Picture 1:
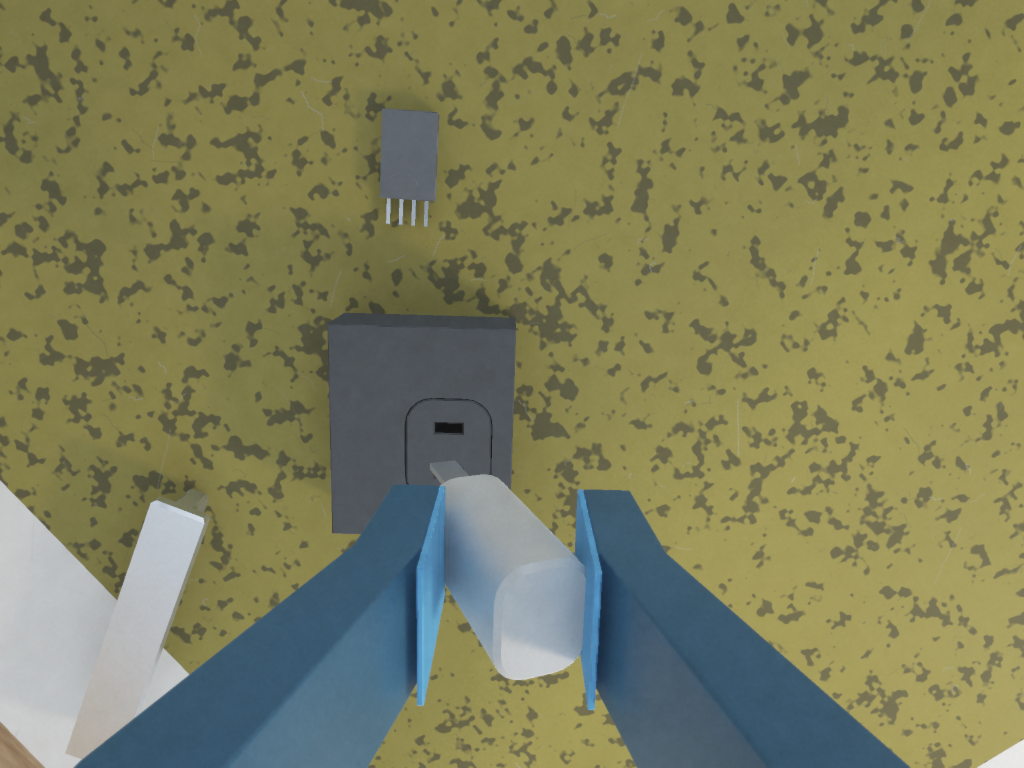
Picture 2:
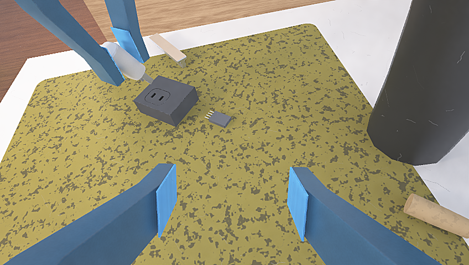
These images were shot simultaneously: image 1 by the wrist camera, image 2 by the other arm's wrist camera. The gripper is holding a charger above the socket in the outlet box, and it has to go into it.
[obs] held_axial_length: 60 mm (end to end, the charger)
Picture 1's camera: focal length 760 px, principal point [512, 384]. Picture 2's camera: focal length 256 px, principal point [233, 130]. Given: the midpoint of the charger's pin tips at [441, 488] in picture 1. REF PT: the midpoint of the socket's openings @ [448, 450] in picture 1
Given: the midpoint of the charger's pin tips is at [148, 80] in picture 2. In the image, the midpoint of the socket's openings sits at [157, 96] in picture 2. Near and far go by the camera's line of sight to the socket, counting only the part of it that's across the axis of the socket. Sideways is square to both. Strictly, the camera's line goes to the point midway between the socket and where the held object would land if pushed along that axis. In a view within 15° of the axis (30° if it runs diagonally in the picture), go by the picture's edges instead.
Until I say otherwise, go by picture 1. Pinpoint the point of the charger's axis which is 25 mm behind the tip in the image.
[476, 533]
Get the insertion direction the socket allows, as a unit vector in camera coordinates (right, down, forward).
[-0.01, -0.22, 0.97]
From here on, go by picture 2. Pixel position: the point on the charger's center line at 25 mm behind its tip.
[133, 69]
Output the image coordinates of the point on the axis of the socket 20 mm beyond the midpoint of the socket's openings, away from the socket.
[151, 84]
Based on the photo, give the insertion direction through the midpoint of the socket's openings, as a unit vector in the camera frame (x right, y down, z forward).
[0.13, 0.60, 0.79]
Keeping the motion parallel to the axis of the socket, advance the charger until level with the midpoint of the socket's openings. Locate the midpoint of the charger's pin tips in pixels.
[156, 96]
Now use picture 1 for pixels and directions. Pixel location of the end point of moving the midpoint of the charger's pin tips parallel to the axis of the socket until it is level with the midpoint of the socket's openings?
[449, 455]
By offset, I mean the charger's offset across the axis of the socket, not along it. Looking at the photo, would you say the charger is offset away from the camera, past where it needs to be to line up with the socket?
Yes
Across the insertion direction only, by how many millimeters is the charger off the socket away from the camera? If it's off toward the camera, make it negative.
+1 mm
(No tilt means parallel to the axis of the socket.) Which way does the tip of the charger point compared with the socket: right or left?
Left
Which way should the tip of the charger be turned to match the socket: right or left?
Right
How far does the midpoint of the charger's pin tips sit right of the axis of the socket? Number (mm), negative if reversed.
1
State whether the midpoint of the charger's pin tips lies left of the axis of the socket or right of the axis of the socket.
Right
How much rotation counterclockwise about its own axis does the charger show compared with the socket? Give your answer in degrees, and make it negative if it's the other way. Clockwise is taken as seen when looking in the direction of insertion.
0
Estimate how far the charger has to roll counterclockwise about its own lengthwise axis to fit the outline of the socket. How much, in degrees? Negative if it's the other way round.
0
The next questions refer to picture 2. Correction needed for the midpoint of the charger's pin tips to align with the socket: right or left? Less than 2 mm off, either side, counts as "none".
none
